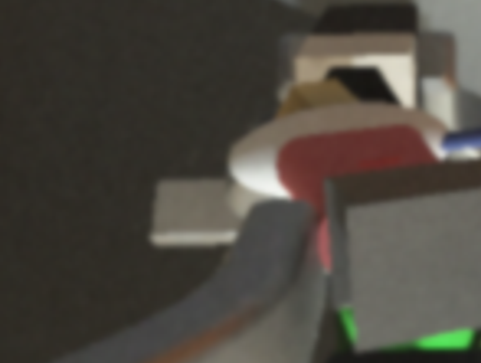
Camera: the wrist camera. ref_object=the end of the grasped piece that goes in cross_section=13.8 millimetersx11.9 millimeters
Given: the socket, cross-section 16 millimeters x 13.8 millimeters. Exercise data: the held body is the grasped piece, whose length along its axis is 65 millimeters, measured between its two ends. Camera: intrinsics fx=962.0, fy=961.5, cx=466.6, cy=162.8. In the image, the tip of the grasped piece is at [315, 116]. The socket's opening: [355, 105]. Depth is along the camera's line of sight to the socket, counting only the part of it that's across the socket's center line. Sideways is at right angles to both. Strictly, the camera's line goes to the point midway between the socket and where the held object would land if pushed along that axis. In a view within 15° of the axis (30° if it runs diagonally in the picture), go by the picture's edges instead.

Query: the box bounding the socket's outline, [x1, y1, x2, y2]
[310, 65, 400, 145]

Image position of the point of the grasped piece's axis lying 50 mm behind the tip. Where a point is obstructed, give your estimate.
[401, 216]

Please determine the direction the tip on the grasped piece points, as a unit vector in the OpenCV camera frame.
[-0.34, -0.28, 0.90]

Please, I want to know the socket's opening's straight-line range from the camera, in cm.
16.3 cm

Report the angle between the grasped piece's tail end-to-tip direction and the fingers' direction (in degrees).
19°

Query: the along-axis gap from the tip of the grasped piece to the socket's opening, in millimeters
5.0 mm

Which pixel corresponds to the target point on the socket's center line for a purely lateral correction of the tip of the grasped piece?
[353, 114]

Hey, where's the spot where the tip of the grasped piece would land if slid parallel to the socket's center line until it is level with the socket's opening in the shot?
[319, 107]

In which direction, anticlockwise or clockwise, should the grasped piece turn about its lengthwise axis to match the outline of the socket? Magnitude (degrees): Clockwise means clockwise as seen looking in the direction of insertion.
0°

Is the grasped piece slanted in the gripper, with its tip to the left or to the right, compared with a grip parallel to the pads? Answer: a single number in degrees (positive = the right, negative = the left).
-19

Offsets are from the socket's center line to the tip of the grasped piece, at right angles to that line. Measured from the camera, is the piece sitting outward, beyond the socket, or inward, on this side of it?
Outward

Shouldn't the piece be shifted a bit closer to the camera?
Yes

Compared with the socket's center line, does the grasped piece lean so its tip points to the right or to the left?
left

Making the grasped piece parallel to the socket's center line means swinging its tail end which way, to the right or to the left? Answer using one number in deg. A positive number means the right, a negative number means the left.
-16

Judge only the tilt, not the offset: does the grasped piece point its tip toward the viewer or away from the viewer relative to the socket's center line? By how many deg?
away, 9°

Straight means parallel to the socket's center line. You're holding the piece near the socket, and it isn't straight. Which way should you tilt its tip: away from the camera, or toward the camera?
toward
